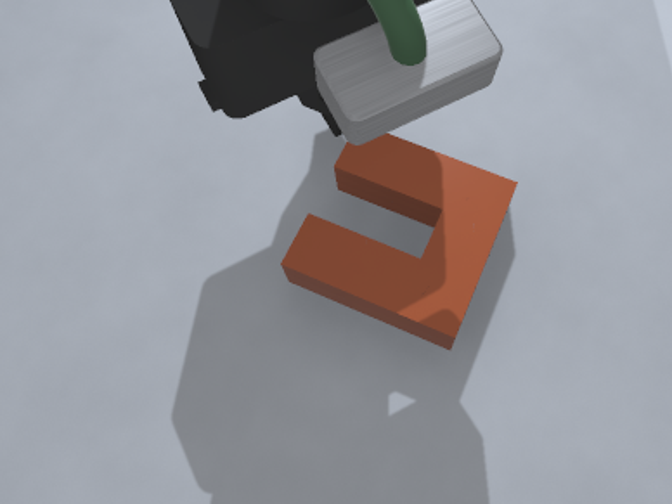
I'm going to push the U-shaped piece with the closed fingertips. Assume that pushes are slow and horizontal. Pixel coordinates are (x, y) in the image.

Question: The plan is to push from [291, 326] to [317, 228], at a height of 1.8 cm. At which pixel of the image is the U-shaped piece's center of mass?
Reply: [410, 235]

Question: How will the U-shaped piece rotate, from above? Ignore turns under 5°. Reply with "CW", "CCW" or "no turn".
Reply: CW
